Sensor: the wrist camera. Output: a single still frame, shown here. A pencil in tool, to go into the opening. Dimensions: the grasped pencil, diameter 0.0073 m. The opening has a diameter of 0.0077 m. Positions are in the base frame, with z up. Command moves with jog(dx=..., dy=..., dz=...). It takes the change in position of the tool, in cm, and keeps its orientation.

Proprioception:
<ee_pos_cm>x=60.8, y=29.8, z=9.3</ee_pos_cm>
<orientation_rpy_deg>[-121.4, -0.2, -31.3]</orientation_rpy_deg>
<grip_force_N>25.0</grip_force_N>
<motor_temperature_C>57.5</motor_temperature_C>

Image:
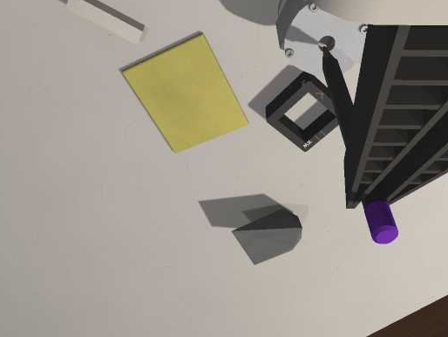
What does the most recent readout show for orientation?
[-121.4, -0.2, -31.3]
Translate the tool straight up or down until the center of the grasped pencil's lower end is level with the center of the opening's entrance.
jog(dx=0.0, dy=0.0, dz=-0.1)
